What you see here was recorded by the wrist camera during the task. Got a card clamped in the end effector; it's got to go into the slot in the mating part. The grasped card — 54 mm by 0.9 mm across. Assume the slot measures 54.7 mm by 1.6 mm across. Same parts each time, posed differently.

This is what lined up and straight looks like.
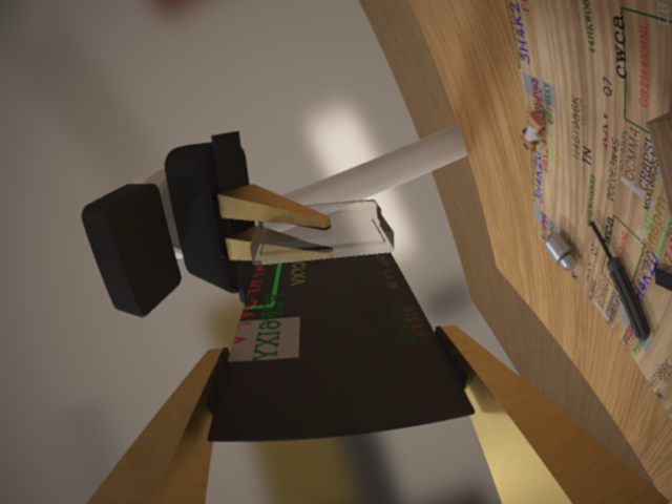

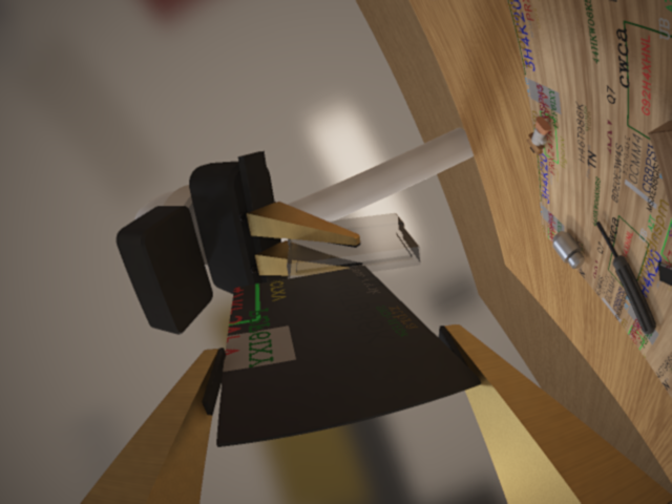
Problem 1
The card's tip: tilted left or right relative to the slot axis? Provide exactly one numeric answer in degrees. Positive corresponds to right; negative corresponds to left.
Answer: -9

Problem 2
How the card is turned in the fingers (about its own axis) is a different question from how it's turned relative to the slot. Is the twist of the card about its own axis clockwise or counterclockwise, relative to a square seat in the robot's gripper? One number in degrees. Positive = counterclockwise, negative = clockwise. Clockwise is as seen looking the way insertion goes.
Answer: 1
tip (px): [300, 277]
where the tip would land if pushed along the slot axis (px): [301, 258]

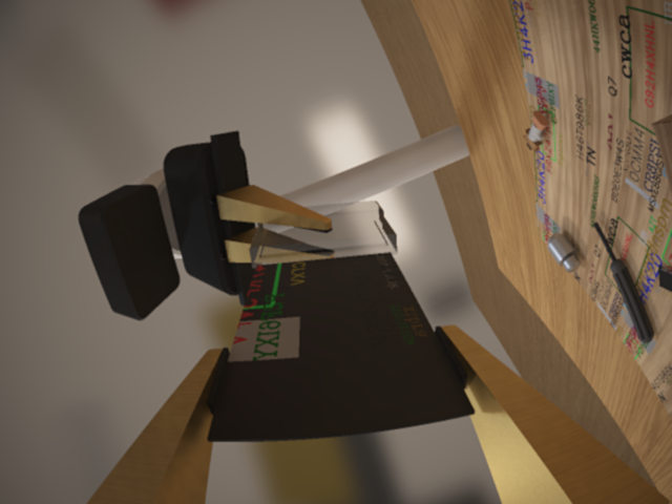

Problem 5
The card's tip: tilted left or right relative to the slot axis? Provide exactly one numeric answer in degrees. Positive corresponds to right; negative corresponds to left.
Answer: 0

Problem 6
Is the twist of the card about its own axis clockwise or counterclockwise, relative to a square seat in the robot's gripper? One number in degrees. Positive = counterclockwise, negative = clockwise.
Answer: 0
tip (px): [323, 259]
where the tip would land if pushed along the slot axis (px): [323, 251]

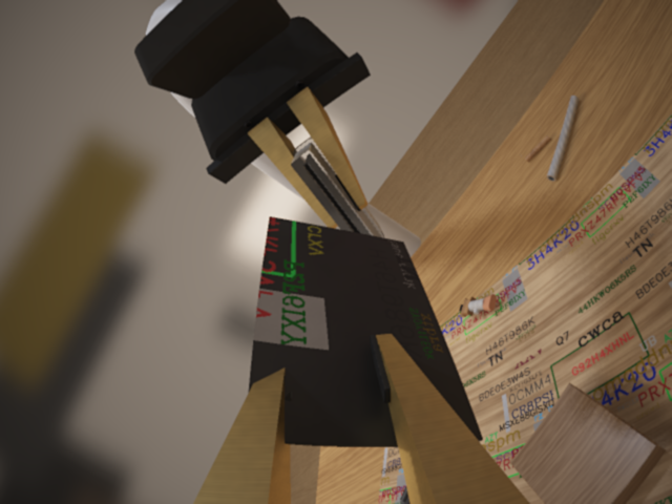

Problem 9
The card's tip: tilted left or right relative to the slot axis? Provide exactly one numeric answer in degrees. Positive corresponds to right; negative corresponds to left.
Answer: 0

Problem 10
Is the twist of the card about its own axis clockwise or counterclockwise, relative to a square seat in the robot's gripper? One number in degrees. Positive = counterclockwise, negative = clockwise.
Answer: -19
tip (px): [339, 229]
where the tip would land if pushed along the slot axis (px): [337, 220]

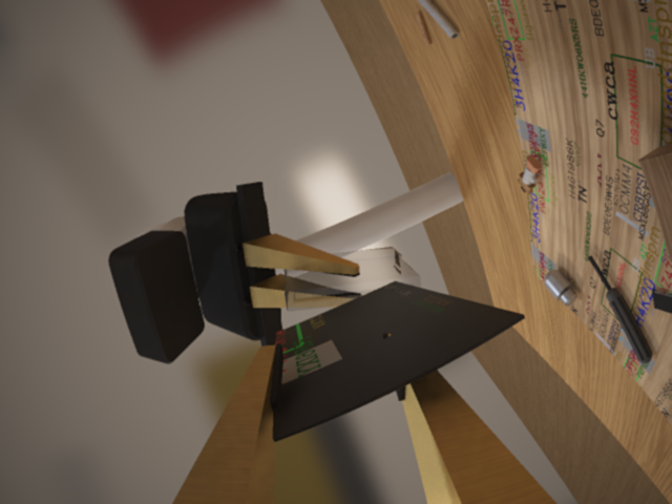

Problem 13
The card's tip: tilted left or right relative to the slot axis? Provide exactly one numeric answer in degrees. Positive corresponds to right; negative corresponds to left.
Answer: -7

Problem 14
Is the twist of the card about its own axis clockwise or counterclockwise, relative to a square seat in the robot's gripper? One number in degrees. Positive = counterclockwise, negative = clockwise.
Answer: 17
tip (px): [337, 307]
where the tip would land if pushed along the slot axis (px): [333, 295]

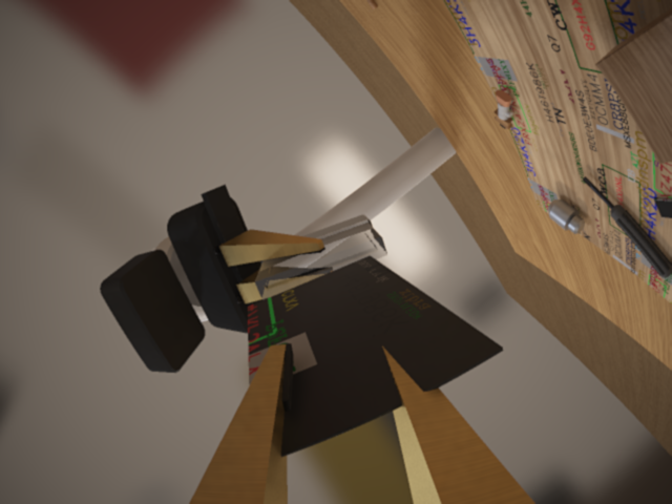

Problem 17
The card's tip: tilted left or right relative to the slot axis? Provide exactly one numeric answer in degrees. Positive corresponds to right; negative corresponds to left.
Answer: -9

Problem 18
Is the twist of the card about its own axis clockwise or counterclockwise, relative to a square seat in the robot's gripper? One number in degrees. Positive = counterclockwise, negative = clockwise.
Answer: 15
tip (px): [309, 281]
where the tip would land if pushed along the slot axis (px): [309, 266]

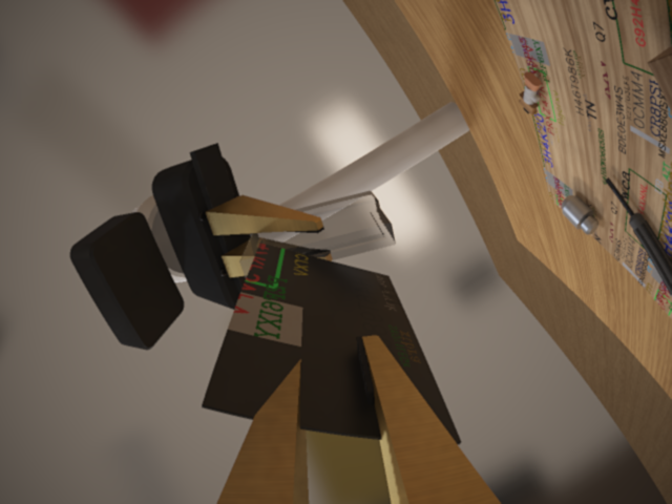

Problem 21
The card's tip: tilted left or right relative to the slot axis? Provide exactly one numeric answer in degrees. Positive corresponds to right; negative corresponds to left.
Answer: 0

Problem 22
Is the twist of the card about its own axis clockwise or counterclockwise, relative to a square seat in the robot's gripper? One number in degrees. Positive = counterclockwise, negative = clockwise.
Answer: -21
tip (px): [325, 260]
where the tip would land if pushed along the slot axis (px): [325, 260]

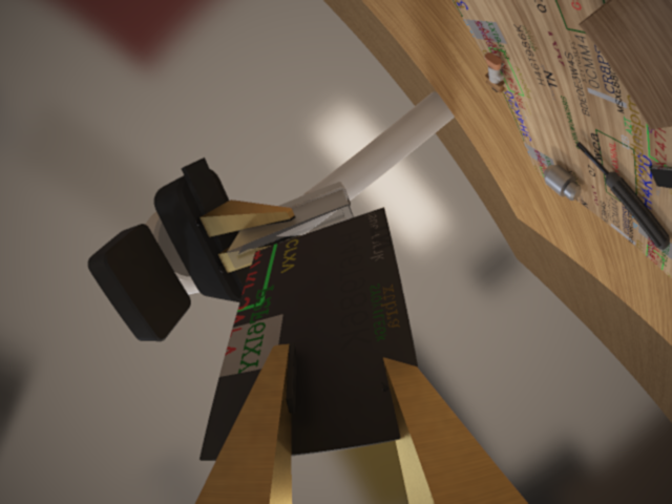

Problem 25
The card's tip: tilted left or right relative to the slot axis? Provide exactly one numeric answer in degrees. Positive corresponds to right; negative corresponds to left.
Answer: 2

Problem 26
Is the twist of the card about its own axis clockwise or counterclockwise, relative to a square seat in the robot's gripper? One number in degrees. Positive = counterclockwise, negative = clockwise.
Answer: 19
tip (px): [317, 230]
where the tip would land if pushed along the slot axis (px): [316, 212]
